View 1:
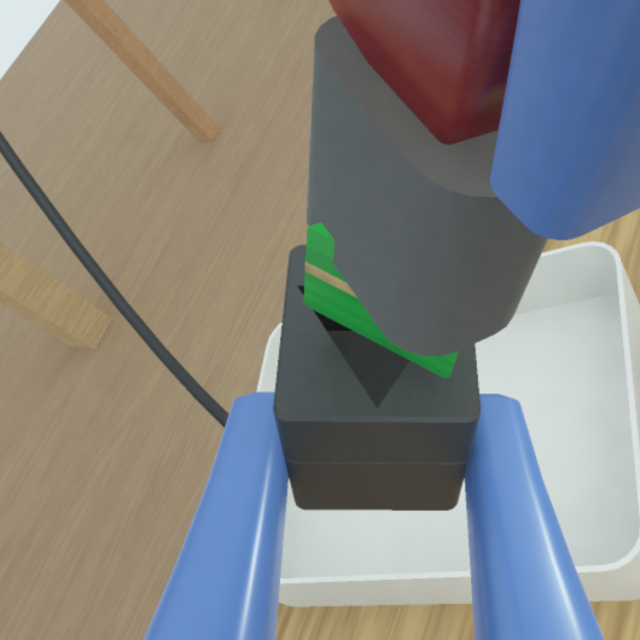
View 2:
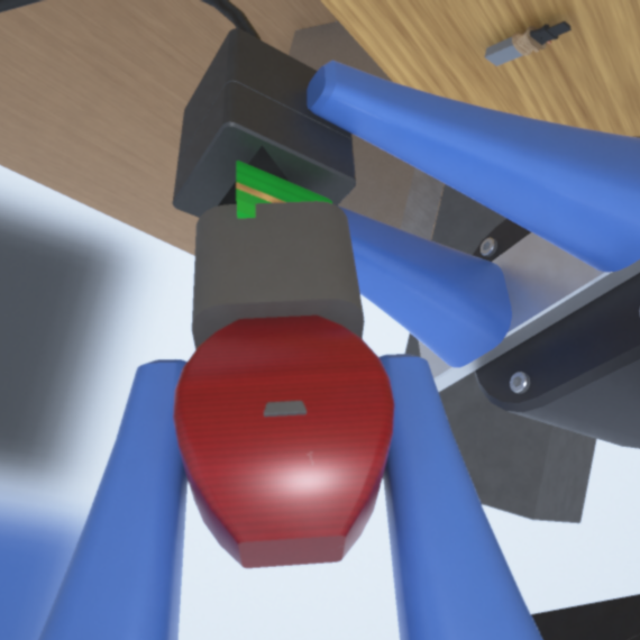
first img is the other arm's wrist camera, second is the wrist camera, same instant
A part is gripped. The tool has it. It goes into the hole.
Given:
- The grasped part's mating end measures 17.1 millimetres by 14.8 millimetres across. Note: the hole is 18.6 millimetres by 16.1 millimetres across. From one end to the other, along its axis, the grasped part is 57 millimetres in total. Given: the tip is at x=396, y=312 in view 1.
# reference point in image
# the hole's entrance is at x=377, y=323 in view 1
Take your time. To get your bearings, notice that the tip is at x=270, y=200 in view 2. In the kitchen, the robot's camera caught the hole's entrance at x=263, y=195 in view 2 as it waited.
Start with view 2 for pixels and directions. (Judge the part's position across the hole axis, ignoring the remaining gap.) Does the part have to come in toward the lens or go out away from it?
out

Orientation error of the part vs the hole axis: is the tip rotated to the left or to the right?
left

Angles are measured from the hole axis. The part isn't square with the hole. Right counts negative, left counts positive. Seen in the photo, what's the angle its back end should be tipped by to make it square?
3°

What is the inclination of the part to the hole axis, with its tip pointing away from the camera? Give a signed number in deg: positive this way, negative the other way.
6

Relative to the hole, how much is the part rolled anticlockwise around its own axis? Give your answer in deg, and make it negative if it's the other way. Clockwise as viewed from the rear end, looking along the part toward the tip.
31

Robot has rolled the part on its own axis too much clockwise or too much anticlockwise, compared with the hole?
anticlockwise
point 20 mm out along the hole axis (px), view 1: x=379, y=185
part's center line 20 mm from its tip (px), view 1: x=428, y=165
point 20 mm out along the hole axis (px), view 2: x=260, y=294
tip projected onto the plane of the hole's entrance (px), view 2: x=270, y=189
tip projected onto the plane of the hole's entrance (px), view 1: x=395, y=326
